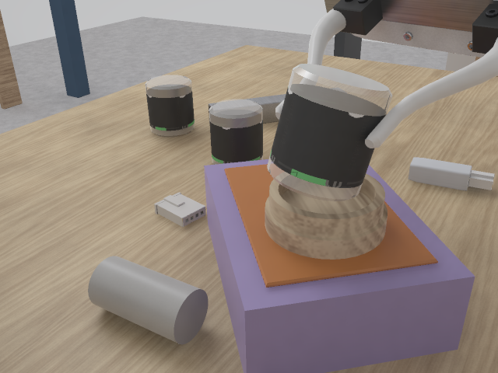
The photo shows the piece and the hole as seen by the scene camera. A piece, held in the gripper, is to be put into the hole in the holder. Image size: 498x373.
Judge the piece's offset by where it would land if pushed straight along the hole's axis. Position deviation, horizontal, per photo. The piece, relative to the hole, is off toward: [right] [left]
Left
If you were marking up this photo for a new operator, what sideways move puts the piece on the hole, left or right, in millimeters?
Right, 6.5 mm
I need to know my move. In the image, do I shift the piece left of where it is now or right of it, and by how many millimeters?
Right of it, 6.5 mm
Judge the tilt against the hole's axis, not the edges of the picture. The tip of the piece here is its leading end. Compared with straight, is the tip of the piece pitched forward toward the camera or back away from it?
The tip is pitched forward toward the camera.
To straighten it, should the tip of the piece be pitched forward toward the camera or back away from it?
The tip should be pitched back away from the camera.
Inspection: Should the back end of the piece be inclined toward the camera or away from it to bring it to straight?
The back end should be inclined 7° toward the camera.
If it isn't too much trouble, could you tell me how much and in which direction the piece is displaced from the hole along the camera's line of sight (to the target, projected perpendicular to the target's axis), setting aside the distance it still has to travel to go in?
12.0 mm toward the camera
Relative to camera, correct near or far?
Far
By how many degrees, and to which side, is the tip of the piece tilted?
13° to the left
